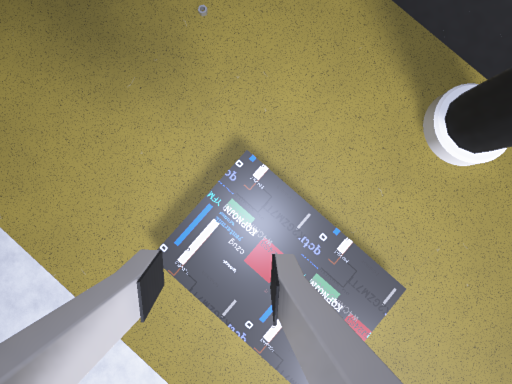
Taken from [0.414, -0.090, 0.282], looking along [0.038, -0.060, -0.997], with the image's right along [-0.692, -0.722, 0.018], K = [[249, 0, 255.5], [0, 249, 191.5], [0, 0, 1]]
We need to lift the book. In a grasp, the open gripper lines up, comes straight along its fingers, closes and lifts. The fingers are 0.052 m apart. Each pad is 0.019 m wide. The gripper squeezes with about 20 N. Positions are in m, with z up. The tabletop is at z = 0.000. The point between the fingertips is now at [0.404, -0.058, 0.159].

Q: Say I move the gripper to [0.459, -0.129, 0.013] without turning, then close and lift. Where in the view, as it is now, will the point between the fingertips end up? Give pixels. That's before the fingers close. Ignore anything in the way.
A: [248, 154]

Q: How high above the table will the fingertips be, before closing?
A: 0.013 m

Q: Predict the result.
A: It slips out as the fingers close.
